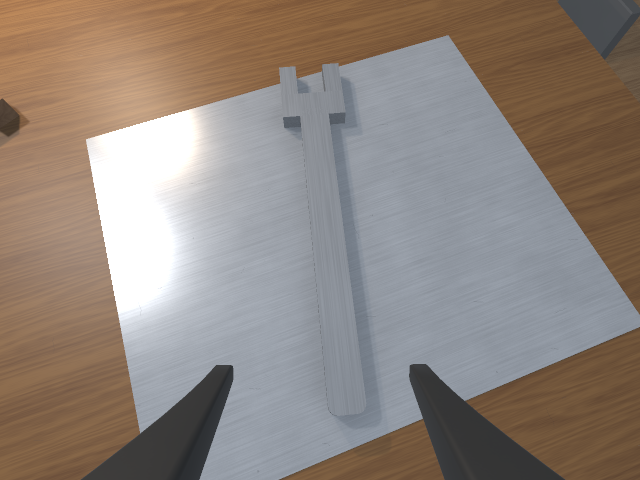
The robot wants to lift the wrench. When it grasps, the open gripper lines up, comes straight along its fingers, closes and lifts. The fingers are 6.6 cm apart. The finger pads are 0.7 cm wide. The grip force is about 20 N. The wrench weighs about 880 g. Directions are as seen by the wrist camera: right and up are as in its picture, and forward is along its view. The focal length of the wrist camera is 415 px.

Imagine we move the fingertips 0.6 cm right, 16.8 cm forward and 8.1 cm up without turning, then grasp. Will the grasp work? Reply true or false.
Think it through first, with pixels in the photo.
Open fingertips: (285, 200) and (370, 200)
Their height above the table: 0.8 cm
Way in: clear.
The fingers overlap it by 0.9 cm from their tips.
Width at the pads: 2.4 cm
Once gripped, the pads press on it about 5° from head-on.
Weight: about 880 g
Center of mass: (323, 197)
The pads can hold that.
Answer: true

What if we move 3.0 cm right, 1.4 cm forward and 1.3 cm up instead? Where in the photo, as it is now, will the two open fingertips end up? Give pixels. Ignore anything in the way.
(313, 329) and (475, 329)

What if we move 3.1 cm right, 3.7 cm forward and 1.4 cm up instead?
(316, 317) and (458, 316)
